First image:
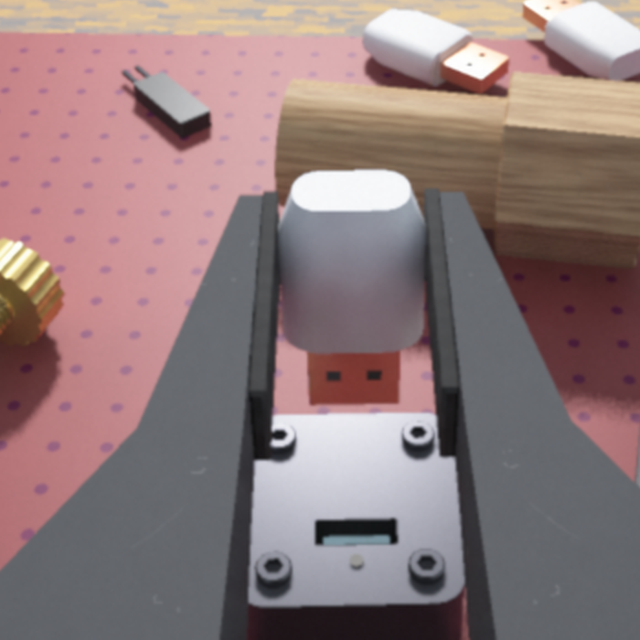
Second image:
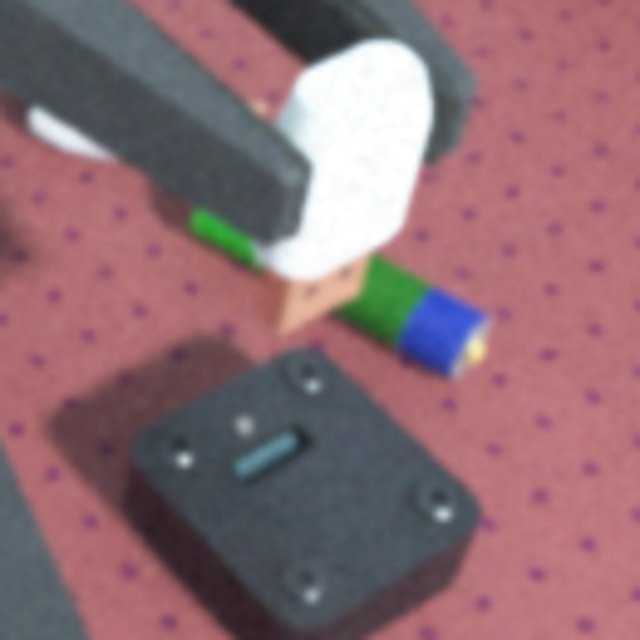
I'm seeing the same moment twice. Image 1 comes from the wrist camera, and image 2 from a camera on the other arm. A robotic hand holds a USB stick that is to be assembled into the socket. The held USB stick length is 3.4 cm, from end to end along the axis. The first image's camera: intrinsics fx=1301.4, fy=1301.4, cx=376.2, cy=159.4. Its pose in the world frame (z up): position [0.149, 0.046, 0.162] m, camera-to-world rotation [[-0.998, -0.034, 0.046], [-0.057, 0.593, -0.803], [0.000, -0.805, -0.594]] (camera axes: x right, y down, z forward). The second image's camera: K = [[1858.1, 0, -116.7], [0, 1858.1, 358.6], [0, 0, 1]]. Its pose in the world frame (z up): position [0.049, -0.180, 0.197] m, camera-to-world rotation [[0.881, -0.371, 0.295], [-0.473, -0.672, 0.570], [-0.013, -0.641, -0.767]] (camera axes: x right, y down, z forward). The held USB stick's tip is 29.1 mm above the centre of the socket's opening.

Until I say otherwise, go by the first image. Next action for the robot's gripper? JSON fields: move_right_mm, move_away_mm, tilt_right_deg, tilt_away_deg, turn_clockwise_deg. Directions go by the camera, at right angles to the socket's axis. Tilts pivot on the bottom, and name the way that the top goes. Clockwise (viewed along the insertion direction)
{"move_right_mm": 0.0, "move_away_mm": 0.0, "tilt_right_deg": 0, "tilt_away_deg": 0, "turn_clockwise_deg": 0}
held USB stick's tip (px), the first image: (354, 393)
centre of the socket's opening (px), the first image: (356, 531)
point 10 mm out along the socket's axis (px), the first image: (355, 487)
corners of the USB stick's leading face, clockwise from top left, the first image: (309, 382), (398, 380), (399, 405), (308, 406)
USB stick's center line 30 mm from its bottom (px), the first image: (351, 218)
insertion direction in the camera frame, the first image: [0.00, 0.80, 0.59]
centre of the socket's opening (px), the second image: (270, 453)
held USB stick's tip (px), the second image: (306, 302)
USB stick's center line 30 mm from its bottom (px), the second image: (353, 111)
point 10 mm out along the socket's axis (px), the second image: (282, 405)
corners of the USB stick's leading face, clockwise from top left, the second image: (254, 312), (332, 270), (358, 293), (280, 336)
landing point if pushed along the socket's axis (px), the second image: (270, 453)
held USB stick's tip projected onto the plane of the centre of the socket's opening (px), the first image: (356, 531)
